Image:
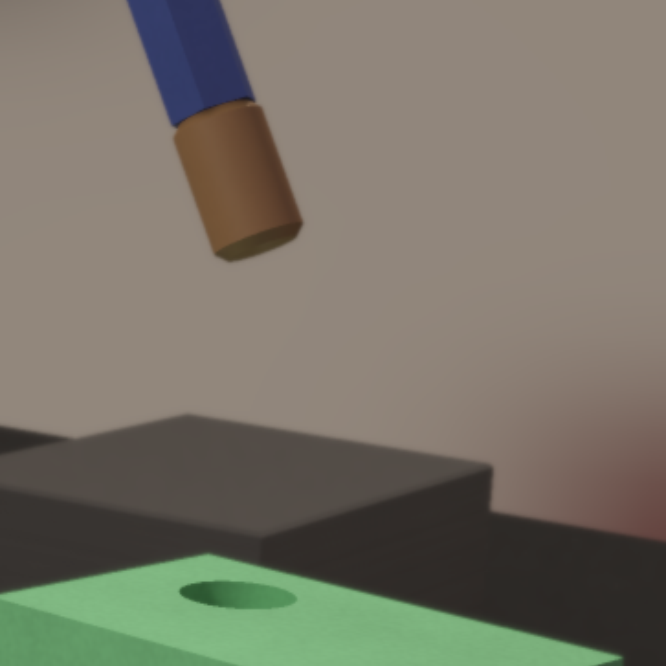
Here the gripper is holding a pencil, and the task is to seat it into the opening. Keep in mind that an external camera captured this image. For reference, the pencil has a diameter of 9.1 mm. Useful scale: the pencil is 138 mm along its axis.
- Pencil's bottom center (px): (262,248)
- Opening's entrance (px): (238,594)
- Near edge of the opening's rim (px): (237,608)
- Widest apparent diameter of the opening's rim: 119 px
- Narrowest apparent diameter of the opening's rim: 27 px
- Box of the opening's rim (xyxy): [179, 581, 297, 609]
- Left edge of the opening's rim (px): (178,590)
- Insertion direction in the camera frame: [-0.06, 0.98, 0.17]
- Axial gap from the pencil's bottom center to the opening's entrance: 35.4 mm
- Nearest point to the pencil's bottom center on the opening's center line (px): (261,241)
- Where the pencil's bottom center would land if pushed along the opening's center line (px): (238,609)
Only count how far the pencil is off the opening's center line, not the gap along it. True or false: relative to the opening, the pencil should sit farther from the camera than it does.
True
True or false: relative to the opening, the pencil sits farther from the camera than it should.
False
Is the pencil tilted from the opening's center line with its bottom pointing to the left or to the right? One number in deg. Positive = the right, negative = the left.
23.3
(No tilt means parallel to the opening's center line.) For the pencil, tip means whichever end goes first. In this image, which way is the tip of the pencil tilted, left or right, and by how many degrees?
Right, 23.3 degrees
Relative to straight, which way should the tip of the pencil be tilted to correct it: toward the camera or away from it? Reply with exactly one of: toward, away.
away
